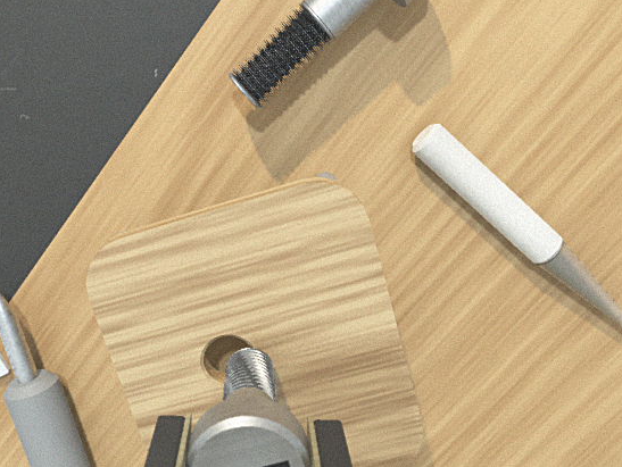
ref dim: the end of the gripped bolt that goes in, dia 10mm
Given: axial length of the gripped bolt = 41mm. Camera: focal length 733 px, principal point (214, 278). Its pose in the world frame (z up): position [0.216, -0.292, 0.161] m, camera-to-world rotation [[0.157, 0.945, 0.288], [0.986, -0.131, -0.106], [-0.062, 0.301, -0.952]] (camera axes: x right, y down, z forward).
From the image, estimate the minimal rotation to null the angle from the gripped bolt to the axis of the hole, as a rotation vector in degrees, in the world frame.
[1, 2, 0]
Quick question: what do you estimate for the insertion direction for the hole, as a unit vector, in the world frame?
[0.00, 0.00, -1.00]
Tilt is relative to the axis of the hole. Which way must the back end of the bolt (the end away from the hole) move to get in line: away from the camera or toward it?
Away from the camera
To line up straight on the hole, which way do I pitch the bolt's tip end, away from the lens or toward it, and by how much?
Toward the lens, 2°
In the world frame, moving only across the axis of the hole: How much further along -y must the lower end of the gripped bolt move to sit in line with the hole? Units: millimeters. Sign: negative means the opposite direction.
4.1
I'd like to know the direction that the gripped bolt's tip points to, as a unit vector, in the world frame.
[0.03, -0.01, -1.00]
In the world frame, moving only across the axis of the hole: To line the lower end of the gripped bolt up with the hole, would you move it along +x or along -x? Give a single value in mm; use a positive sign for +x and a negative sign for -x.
-1.5
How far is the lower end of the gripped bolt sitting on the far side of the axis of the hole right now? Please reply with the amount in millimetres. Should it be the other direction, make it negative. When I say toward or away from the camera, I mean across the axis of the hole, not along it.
0.6
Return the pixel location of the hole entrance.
(229, 361)
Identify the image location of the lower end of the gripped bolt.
(250, 369)
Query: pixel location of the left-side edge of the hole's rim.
(203, 359)
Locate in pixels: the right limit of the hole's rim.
(255, 363)
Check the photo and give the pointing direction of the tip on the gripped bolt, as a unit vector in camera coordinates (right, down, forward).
[0.05, -0.27, 0.96]
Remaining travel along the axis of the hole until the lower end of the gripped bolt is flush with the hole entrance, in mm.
1.6 mm
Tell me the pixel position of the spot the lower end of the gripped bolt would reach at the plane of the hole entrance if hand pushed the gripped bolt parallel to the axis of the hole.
(250, 365)
